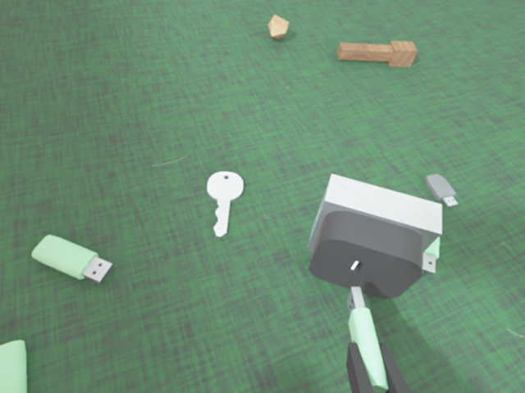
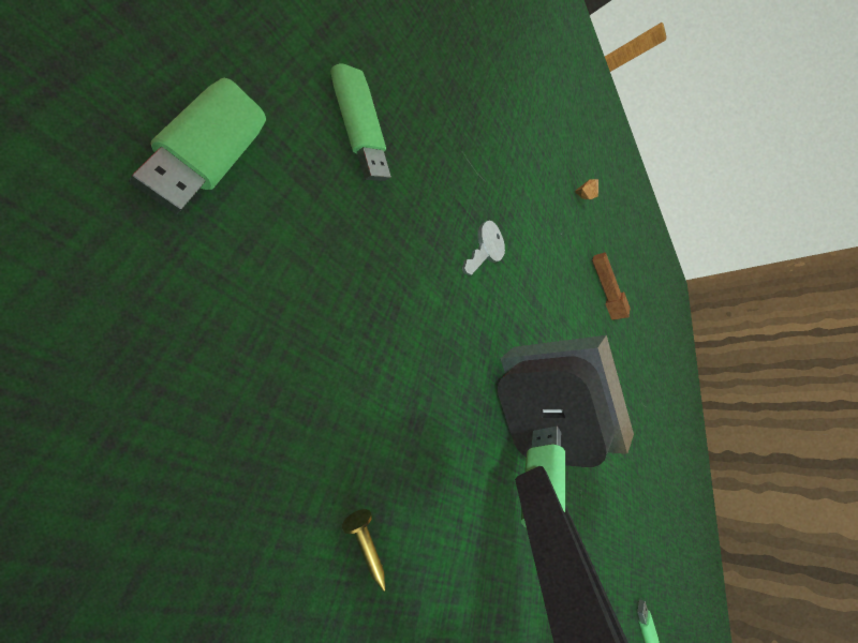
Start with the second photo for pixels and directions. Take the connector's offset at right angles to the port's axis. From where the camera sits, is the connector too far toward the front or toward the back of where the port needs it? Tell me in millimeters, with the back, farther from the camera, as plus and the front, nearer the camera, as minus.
-2 mm

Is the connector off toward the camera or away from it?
toward

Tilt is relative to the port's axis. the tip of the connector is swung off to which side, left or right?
left

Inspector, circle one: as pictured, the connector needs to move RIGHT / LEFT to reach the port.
Left

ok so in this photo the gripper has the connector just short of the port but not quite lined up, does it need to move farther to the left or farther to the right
farther to the left

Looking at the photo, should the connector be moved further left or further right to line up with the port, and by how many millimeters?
Further left, 2 mm

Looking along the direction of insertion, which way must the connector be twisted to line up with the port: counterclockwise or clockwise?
clockwise

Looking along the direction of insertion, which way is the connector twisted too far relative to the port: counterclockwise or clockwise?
counterclockwise

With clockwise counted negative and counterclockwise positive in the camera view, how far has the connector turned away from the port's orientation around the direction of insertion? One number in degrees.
+6°

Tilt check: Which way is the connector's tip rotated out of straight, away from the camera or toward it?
The tip is rotated 4° toward the camera.

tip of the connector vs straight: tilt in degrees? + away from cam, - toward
-4°

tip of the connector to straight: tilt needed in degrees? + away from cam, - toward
+4°
